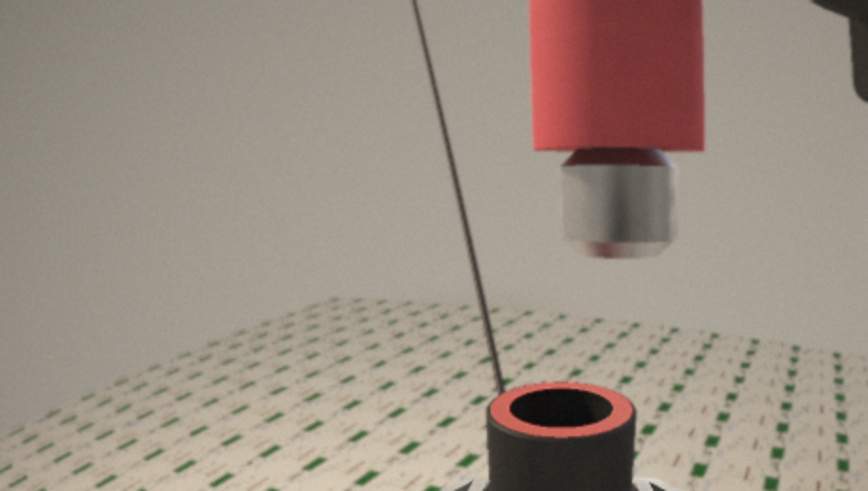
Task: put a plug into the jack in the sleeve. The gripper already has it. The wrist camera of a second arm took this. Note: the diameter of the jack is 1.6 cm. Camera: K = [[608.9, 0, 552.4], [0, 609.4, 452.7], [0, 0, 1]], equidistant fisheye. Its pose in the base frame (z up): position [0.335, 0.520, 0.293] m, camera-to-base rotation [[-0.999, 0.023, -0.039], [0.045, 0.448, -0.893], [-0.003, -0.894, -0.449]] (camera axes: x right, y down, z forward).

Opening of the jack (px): [561, 406]
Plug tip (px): [619, 253]
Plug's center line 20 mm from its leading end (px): [618, 104]
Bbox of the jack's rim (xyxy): [509, 388, 613, 428]
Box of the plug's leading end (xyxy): [579, 248, 659, 258]
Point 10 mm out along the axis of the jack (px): [561, 344]
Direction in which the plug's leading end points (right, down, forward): [0.02, 0.90, 0.44]
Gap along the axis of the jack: 24 mm
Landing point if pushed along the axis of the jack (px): [613, 420]
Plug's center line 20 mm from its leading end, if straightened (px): [621, 104]
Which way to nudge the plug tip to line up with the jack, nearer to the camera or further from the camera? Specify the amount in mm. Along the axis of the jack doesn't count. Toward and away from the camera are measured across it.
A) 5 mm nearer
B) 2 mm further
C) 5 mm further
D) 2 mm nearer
C
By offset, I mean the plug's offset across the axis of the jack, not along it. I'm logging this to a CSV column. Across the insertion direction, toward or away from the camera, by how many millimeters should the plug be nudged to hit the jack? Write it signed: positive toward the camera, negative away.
-5
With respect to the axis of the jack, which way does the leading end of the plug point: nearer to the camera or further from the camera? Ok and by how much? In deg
1 degree nearer
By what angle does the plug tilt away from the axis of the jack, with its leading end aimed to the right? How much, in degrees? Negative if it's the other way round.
1
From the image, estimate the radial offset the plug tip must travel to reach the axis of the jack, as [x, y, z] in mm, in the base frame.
[7.3, -5.6, 0.0]
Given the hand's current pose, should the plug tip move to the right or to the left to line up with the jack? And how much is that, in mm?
8 mm left
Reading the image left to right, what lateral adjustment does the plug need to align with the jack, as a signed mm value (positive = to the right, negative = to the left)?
-8 mm
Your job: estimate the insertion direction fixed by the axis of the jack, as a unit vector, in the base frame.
[0.00, 0.00, -1.00]
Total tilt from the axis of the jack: 1 degree
